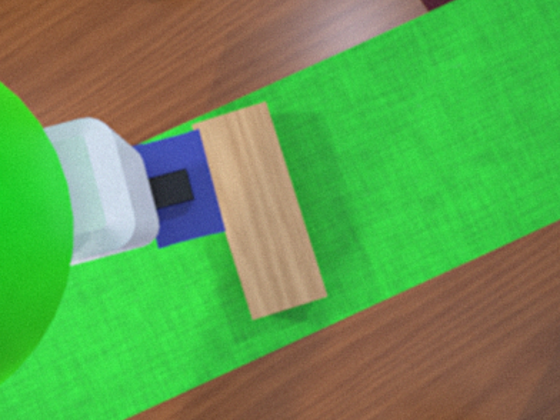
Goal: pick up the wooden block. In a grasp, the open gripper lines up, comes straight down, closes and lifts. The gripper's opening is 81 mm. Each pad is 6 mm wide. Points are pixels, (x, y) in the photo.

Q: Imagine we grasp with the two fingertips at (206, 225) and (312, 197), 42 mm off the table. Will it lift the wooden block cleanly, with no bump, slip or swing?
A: No.
